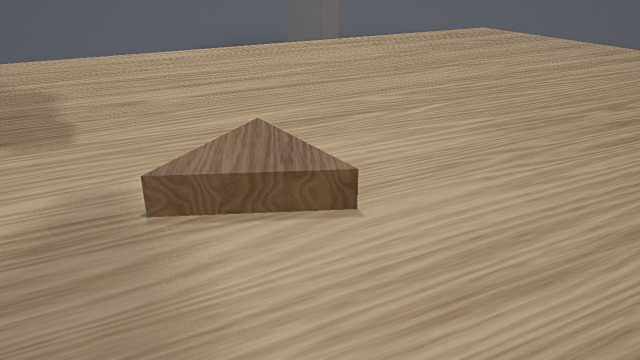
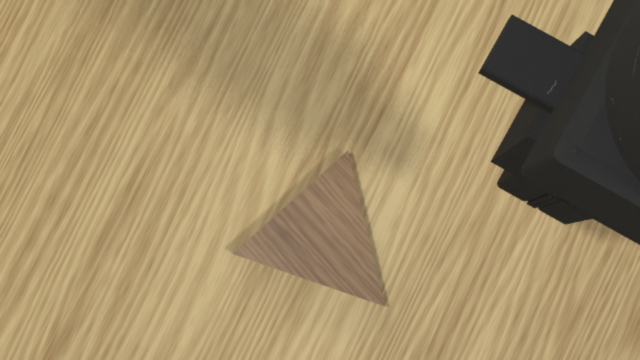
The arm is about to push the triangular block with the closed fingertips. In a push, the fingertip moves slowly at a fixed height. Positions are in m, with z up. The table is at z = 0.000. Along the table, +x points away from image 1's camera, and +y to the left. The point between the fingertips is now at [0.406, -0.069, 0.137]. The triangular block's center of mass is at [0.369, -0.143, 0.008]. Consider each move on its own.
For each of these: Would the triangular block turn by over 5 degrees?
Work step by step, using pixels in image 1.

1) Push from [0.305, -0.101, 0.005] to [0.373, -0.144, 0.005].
Center of mass: [254, 169]
Path: [85, 261] to [260, 171]
Looking along the push, its line passes 0.001 m left of the center of mass.
The fingertip meets that side 37° from head-on, so it slides along it, and the force ends up left of the center of mass.
That turns it clockwise.
Answer: Yes

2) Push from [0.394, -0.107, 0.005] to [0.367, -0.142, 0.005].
Center of mass: [254, 169]
Path: [181, 153] to [253, 176]
Looking along the push, its line passes 0.001 m right of the center of mass.
That leaves almost no lever to turn it.
Answer: No

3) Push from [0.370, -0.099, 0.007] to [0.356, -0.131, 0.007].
Center of mass: [254, 169]
Path: [147, 170] to [218, 184]
Looking along the push, its line passes 0.017 m right of the center of mass.
Pushing on the right turns it counterclockwise.
Answer: Yes

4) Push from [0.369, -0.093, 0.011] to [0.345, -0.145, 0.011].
Center of mass: [254, 169]
Path: [131, 162] to [252, 186]
Looking along the push, its line passes 0.020 m right of the center of mass.
Pushing on the right turns it counterclockwise.
Answer: Yes

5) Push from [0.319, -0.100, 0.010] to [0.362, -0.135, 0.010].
Center of mass: [254, 169]
Path: [98, 225] to [232, 172]
Looking along the push, its line passes 0.002 m left of the center of mass.
The fingertip meets that side 44° from head-on, so it slides along it, and the force ends up left of the center of mass.
That turns it clockwise.
Answer: Yes

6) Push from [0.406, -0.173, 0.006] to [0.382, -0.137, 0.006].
Center of mass: [254, 169]
Path: [329, 144] to [245, 163]
Looking along the push, its line passes 0.014 m right of the center of mass.
Pushing on the right turns it counterclockwise.
Answer: Yes

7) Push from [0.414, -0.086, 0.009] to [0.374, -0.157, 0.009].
Center of mass: [254, 169]
Path: [147, 131] to [289, 161]
Looking along the push, its line passes 0.011 m left of the center of mass.
Pushing on the left turns it clockwise.
Answer: Yes
